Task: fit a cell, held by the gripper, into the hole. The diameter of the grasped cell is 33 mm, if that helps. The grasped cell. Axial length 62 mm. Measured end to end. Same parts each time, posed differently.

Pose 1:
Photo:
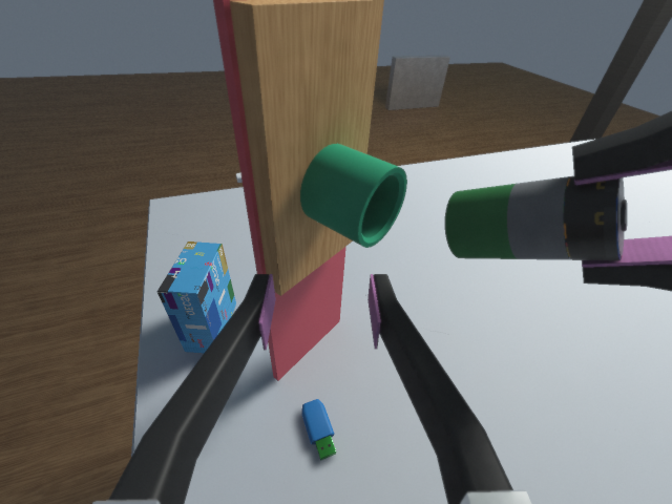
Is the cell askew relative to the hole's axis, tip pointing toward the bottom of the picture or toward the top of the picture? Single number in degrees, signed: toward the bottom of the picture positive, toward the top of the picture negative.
25

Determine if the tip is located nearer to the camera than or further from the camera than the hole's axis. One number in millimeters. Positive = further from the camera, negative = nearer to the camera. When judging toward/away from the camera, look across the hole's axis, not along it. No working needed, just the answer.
13.1

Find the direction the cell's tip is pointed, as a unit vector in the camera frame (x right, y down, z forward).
[-0.72, -0.01, 0.69]

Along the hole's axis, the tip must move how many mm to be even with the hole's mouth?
34.6 mm

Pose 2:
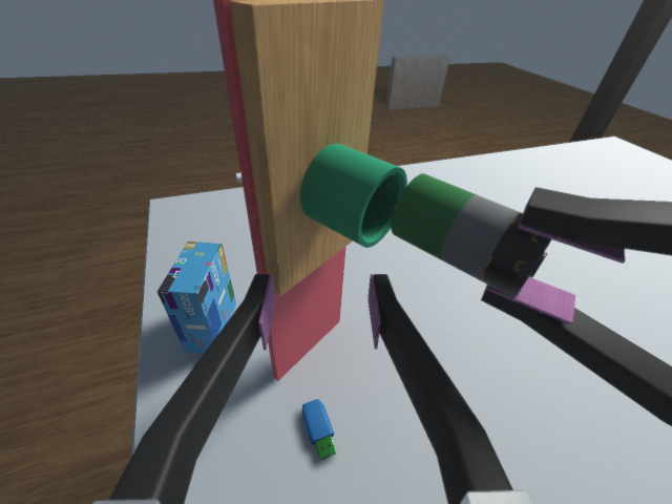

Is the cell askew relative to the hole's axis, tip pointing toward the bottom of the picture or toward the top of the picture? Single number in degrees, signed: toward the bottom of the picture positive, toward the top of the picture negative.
-1

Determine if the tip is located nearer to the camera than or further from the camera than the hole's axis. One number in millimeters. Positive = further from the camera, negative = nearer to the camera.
1.4

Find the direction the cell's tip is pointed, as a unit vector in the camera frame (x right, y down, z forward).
[-0.75, -0.47, 0.46]

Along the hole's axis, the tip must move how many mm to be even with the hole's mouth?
11.1 mm

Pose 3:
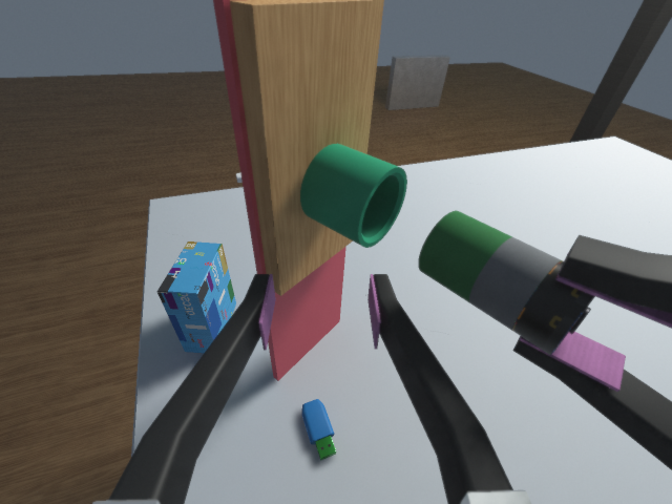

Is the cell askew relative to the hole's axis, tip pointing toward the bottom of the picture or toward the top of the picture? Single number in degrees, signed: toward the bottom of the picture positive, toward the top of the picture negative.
-4

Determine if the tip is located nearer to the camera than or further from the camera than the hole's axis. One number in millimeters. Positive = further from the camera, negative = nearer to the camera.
2.1

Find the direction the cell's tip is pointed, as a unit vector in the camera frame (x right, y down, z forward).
[-0.66, -0.49, 0.57]

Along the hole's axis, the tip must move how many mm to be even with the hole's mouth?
32.5 mm

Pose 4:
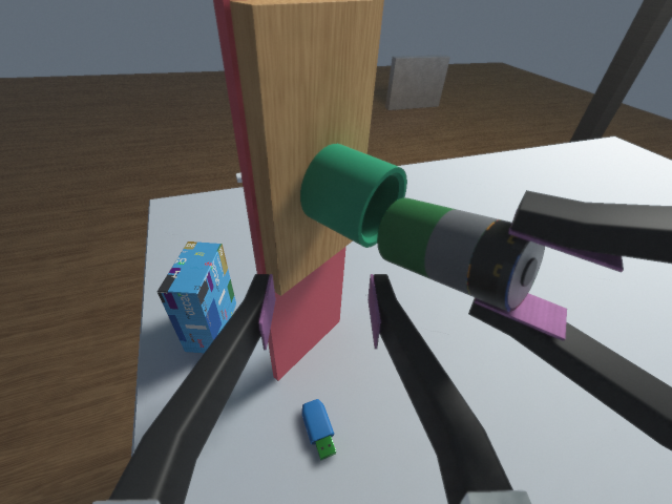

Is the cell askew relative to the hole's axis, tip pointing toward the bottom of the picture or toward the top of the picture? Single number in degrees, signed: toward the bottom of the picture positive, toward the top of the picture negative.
7

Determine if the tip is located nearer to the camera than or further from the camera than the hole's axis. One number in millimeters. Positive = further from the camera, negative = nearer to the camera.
1.2

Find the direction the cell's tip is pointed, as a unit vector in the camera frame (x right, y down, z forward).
[-0.67, -0.31, 0.67]

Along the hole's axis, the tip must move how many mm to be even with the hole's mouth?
11.7 mm

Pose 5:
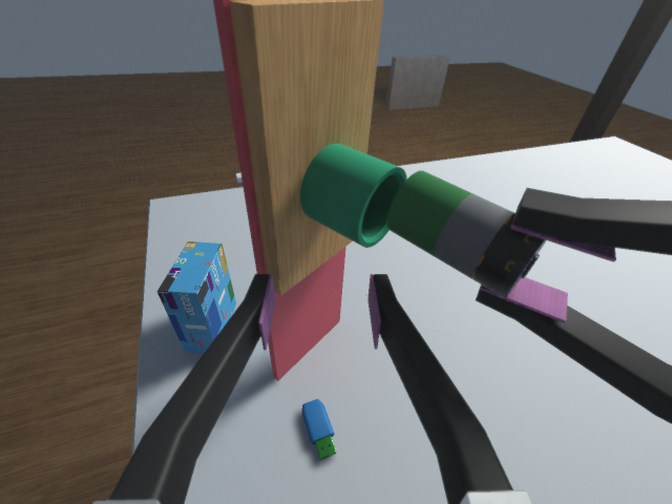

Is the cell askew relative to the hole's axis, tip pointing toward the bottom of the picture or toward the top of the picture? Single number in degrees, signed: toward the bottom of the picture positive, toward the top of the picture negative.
-4

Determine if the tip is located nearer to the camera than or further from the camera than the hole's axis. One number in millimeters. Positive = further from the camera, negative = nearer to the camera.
2.0

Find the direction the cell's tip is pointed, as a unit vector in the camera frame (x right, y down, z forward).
[-0.73, -0.51, 0.46]

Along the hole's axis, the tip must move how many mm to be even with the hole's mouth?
8.8 mm
